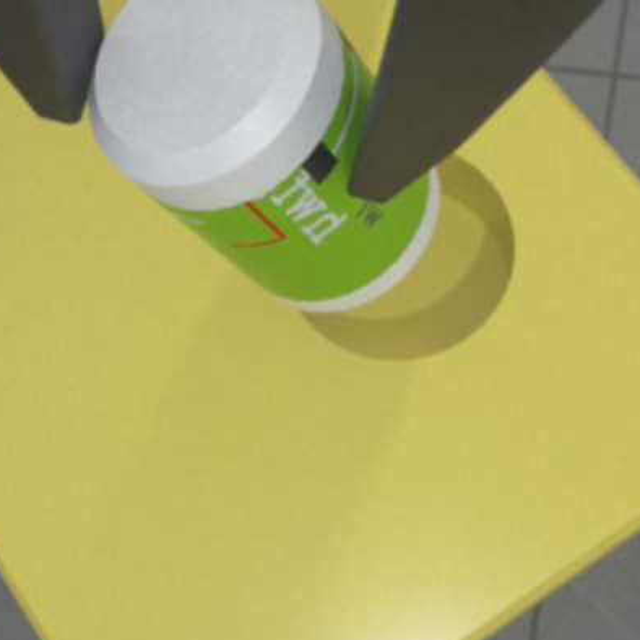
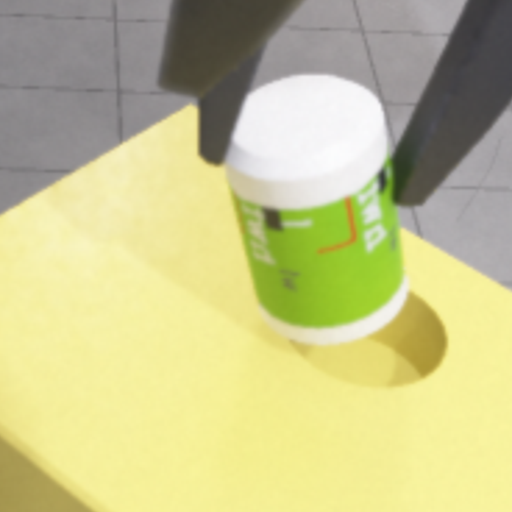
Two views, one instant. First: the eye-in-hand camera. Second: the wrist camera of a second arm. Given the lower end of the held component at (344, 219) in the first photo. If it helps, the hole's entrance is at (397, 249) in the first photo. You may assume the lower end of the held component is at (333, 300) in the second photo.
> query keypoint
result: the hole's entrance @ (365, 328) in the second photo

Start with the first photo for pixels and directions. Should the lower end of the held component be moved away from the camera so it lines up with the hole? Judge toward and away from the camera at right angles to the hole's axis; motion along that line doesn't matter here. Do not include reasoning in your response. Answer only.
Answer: no
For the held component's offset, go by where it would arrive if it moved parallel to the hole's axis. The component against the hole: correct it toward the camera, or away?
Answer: toward the camera
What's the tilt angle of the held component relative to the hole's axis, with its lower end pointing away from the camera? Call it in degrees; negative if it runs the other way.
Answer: -6.4
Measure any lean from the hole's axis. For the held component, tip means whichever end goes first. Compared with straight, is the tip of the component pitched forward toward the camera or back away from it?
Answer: The tip is pitched forward toward the camera.
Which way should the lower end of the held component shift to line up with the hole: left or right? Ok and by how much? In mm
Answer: right, 5.1 mm
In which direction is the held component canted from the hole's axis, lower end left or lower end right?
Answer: right
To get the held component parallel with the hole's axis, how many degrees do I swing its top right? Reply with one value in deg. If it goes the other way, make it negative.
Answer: +17.3
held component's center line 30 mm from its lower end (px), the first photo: (214, 80)
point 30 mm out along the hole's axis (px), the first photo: (387, 131)
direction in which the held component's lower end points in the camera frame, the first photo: [0.45, 0.28, 0.85]
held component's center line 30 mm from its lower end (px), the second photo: (302, 143)
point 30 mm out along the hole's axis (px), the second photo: (408, 172)
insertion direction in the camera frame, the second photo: [-0.05, 0.73, 0.69]
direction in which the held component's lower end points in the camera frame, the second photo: [0.26, 0.71, 0.65]
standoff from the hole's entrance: 4.7 mm
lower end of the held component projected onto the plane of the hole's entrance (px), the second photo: (328, 323)
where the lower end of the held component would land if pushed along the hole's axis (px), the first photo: (347, 234)
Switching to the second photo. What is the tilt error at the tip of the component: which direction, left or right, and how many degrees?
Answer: Right, 17.7°
